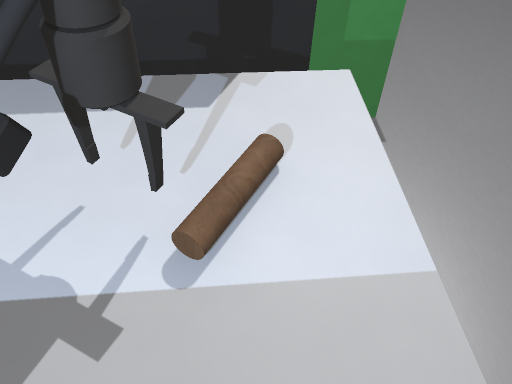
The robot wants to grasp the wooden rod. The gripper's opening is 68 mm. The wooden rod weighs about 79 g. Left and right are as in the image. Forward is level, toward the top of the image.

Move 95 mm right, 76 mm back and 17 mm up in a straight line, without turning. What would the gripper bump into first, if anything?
Nothing
